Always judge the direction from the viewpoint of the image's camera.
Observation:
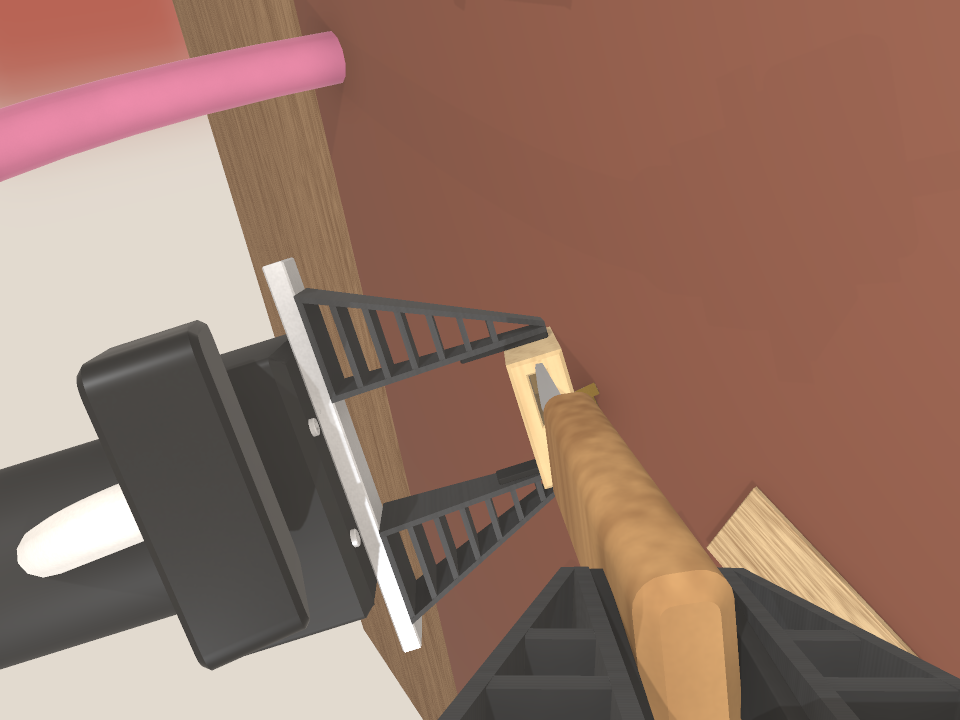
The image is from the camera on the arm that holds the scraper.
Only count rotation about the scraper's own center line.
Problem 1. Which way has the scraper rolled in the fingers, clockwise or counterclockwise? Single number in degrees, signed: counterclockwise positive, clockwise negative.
9
